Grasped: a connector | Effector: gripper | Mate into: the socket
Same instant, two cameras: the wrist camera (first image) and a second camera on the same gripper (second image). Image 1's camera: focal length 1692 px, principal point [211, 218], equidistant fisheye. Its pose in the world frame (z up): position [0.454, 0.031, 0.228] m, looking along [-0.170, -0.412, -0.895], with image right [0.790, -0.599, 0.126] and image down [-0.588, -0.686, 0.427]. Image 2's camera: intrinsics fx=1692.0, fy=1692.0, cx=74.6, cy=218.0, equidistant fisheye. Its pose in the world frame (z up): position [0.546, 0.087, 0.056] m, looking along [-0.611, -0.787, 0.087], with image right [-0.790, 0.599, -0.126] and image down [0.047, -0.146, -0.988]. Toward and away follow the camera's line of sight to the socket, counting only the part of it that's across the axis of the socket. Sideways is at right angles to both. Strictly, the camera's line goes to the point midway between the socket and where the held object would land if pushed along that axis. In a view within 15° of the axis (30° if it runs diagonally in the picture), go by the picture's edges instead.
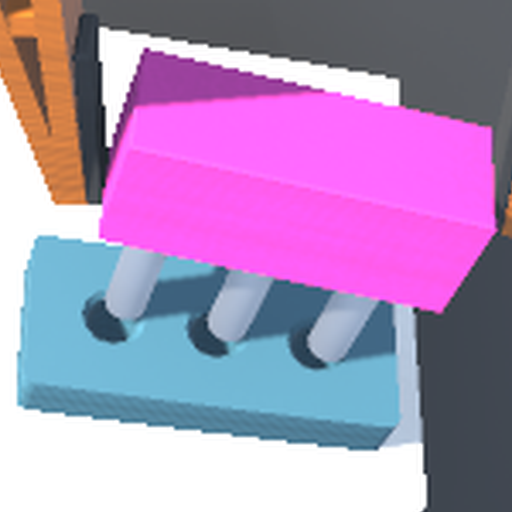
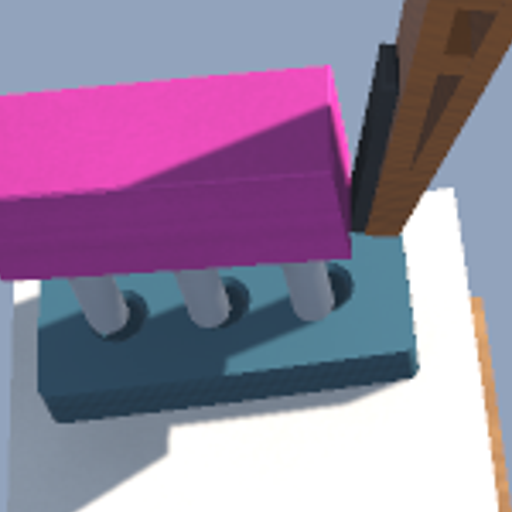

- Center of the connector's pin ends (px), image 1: [227, 323]
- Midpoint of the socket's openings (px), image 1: [217, 331]
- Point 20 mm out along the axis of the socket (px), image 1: [265, 237]
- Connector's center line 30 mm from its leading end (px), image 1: [304, 168]
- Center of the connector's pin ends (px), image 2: [210, 309]
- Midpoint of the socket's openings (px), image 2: [219, 302]
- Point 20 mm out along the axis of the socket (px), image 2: [185, 203]
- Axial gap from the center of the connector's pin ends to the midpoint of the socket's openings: 0.3 mm
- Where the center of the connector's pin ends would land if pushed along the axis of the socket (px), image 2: [210, 310]
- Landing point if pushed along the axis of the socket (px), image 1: [226, 324]
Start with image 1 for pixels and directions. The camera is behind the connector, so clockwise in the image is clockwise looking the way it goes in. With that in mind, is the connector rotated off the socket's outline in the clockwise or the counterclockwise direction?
It's rotated off in the clockwise direction.
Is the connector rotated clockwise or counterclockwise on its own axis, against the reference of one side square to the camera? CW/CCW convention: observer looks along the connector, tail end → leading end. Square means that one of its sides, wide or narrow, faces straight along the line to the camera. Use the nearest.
Counterclockwise
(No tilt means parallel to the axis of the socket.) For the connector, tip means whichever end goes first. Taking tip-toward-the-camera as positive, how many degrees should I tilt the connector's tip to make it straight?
-2 degrees
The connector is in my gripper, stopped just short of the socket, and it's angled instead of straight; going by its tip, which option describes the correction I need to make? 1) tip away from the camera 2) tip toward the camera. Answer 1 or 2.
1
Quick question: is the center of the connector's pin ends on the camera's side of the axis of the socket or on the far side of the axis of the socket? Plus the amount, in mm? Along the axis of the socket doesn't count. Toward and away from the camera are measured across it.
Far side, 1.4 mm
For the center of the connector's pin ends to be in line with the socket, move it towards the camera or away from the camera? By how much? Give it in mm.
Towards, 1.4 mm
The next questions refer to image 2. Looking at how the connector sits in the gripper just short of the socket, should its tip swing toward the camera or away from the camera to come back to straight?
Its tip should swing 2° toward the camera.
